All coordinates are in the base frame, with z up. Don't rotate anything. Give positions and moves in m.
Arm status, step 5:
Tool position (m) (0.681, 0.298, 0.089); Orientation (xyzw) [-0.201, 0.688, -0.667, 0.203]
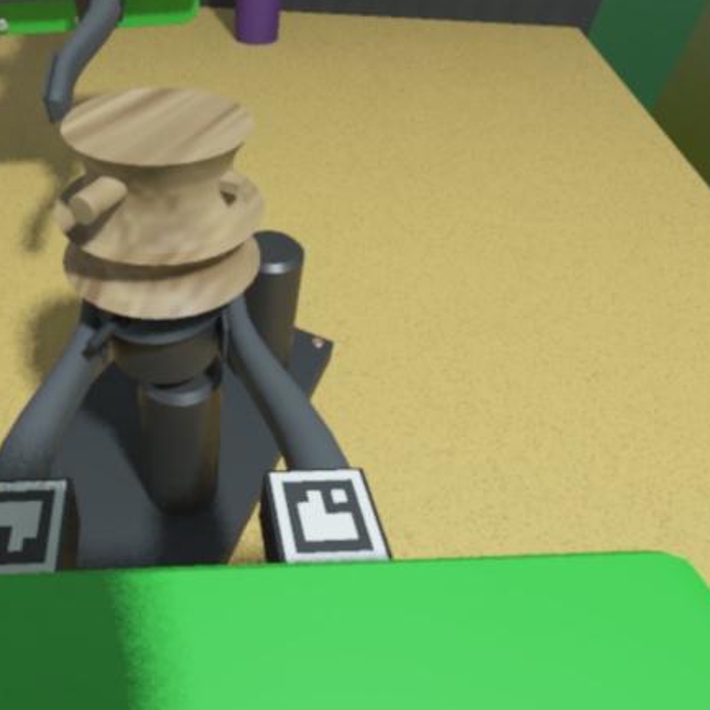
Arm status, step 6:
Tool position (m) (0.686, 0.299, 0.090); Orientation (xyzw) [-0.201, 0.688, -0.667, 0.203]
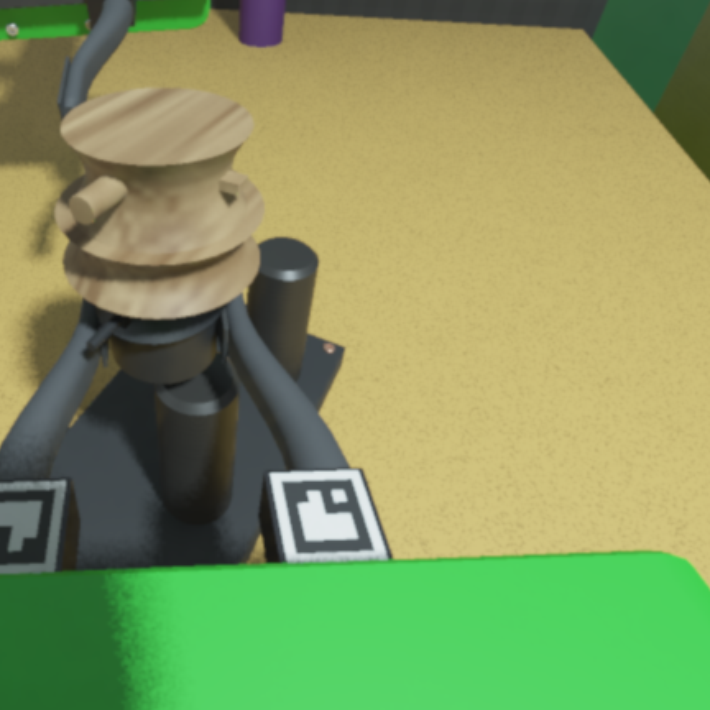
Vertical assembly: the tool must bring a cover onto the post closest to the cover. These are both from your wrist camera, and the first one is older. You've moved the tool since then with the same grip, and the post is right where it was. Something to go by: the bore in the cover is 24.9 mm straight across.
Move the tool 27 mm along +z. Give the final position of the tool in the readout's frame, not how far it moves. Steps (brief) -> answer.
Now at (0.686, 0.299, 0.090)
Move by (0.000, 0.000, 0.027)
x: 0.686 + 0.000 = 0.686
y: 0.299 + 0.000 = 0.299
z: 0.090 + 0.027 = 0.117
Final answer: (0.686, 0.299, 0.117)
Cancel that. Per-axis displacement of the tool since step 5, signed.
(0.005, 0.001, 0.001)
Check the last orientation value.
[-0.201, 0.688, -0.667, 0.203]
